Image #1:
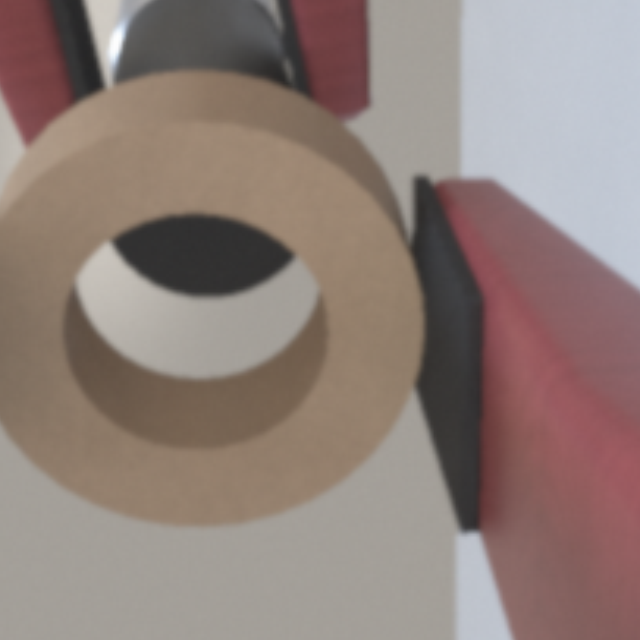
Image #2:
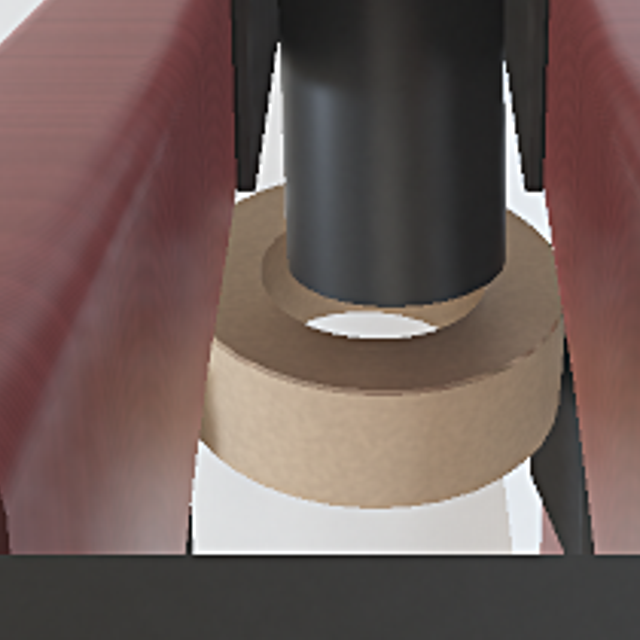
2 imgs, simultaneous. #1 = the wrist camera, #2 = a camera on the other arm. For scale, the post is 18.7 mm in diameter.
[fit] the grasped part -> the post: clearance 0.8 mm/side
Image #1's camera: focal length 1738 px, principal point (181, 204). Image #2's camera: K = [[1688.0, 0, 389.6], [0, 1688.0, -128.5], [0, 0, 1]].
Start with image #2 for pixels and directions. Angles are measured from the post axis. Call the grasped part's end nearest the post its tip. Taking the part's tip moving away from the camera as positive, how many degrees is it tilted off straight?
-7.5°
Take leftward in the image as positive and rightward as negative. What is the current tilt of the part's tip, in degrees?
-3.4°
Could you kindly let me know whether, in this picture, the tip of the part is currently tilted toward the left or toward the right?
The tip is tilted toward the right.
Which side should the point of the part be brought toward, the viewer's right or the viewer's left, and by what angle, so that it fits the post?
The viewer's left, 3.4°
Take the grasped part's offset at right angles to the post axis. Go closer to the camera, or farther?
Closer.
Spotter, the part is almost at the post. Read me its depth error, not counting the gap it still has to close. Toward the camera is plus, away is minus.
-5.3 mm
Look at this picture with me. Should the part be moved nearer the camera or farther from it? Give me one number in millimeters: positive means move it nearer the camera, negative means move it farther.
+5.3 mm
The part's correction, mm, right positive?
2.0 mm
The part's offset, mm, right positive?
-2.0 mm
